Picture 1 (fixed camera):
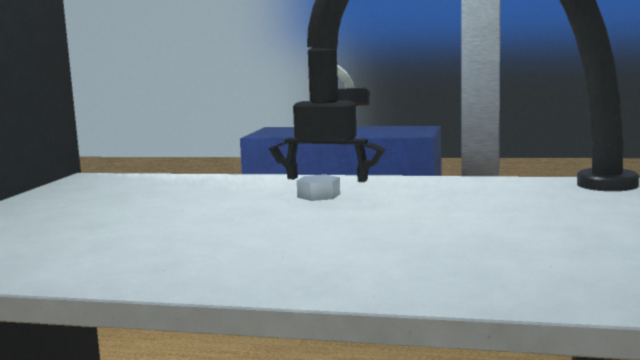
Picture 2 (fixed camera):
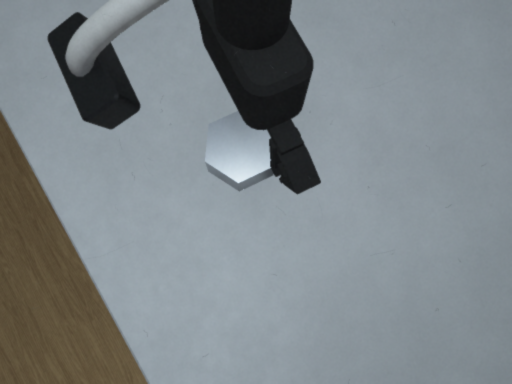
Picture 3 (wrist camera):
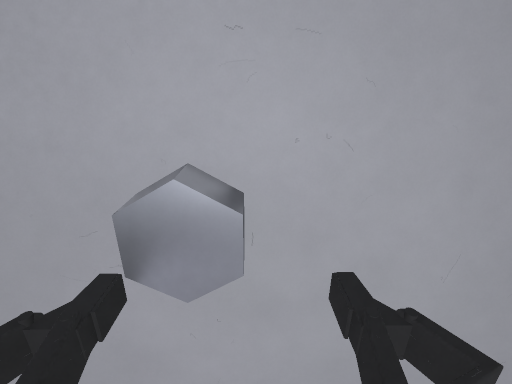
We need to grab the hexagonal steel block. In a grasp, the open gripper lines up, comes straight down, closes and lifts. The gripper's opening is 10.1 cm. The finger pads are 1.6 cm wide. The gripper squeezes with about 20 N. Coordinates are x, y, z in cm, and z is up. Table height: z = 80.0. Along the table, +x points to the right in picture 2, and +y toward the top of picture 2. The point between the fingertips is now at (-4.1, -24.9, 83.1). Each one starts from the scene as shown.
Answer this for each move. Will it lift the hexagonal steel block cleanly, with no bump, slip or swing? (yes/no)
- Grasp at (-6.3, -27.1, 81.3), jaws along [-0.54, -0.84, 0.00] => yes
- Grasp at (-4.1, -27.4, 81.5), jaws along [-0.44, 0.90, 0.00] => yes
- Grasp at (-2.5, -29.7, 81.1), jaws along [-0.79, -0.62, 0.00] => no
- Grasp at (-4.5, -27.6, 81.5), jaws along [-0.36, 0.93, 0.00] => yes
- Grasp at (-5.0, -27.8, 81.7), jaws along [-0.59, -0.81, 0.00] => yes
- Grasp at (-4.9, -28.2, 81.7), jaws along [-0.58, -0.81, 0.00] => yes
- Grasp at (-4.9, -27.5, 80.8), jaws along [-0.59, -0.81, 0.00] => yes
